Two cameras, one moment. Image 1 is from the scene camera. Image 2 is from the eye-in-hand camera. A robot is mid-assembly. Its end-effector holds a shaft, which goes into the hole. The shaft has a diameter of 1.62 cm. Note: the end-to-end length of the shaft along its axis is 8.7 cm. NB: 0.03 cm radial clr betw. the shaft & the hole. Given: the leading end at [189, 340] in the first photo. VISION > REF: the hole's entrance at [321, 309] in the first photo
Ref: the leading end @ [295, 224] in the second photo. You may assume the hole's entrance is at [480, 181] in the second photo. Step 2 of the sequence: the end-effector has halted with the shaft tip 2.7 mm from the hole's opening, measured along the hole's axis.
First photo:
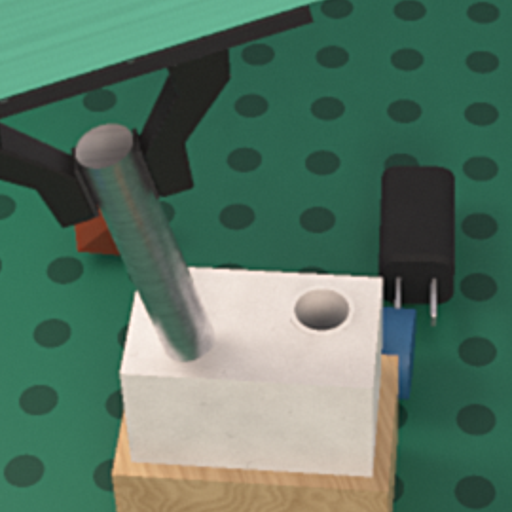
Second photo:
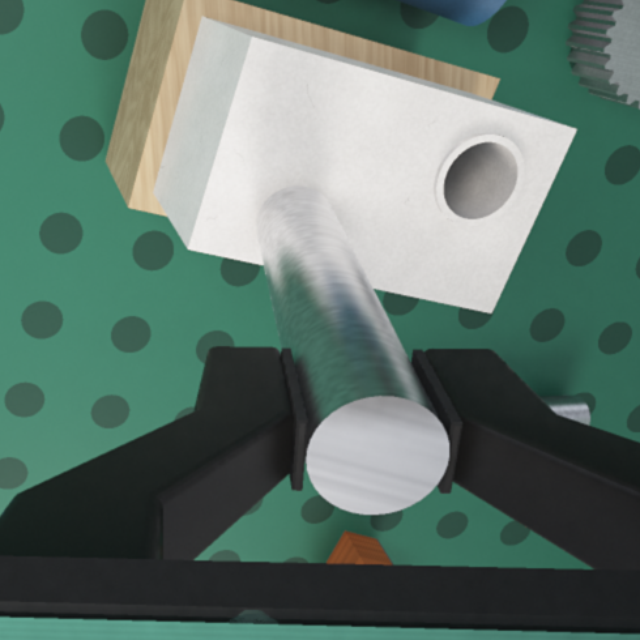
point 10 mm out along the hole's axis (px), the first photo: [321, 287]
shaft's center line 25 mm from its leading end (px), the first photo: [166, 288]
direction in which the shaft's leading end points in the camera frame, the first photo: [0.23, 0.67, 0.70]
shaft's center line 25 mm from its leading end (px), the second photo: [310, 267]
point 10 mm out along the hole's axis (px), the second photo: [505, 194]
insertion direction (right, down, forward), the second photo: [-0.16, -0.43, 0.89]
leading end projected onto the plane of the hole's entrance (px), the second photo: [291, 220]
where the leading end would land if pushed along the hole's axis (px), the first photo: [189, 346]

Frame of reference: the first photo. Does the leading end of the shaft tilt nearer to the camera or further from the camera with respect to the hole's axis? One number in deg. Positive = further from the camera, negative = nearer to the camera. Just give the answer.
1

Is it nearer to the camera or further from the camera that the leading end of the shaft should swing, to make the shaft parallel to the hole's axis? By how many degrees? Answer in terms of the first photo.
1 degree nearer

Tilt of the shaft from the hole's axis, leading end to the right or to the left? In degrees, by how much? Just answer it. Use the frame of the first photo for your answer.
12 degrees right

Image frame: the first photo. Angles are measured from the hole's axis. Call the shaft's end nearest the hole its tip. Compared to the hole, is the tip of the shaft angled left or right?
Right.

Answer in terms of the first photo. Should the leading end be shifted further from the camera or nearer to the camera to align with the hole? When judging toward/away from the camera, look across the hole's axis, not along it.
further

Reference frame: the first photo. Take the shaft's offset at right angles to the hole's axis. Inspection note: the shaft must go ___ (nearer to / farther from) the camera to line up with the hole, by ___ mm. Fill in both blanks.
Farther from, 11.5 mm

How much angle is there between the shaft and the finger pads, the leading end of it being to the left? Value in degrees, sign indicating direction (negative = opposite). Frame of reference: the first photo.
0
